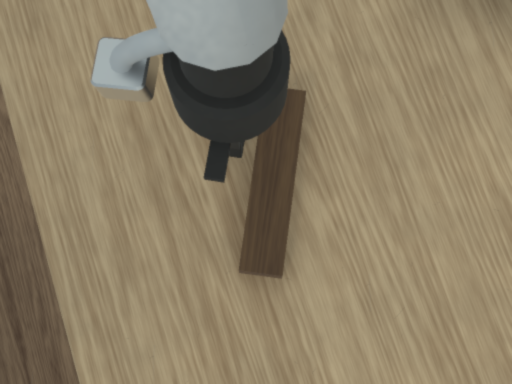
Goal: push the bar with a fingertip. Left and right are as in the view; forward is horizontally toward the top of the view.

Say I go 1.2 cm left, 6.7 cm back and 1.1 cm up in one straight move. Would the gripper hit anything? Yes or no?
No
